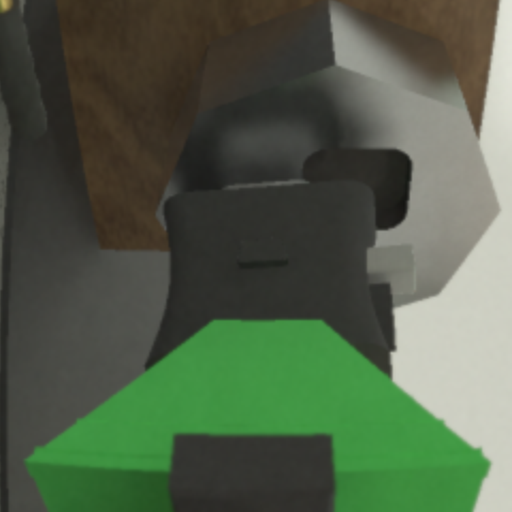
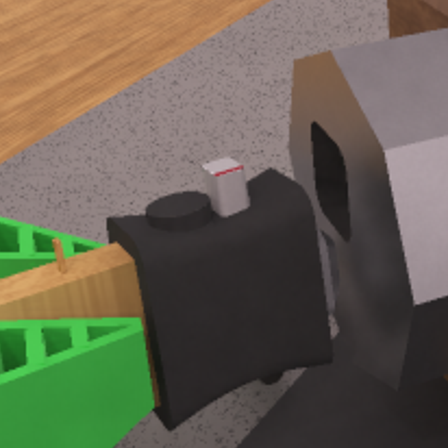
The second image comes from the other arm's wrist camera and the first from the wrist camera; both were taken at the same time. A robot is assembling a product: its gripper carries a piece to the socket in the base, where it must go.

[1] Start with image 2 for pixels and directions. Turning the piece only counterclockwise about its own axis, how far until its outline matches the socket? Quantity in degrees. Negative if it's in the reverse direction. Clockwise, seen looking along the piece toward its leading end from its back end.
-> -6

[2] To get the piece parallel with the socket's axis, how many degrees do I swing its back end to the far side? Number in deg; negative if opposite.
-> 7

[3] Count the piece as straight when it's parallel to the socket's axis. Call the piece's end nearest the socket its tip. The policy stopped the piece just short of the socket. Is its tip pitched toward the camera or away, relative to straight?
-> Its tip is pitched away from the camera.

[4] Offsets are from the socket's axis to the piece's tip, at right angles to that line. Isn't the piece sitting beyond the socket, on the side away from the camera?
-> Yes

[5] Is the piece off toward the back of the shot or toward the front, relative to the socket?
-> Toward the back

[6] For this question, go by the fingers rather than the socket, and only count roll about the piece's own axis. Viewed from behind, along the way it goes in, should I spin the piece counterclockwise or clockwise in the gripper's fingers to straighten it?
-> clockwise

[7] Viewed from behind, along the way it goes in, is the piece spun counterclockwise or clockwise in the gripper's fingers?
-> counterclockwise

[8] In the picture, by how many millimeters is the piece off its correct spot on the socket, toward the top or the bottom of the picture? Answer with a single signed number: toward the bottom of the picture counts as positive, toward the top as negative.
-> +14 mm
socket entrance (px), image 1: [356, 191]
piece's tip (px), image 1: [271, 201]
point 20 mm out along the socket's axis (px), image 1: [365, 266]
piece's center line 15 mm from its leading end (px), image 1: [271, 265]
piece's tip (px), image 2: [325, 255]
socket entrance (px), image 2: [330, 180]
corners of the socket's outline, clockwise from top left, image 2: [309, 114], [345, 153], [352, 251], [316, 204]
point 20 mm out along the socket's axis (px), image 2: [230, 204]
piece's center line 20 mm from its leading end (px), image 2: [232, 289]
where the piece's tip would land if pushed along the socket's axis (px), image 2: [336, 252]
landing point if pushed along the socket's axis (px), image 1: [271, 193]
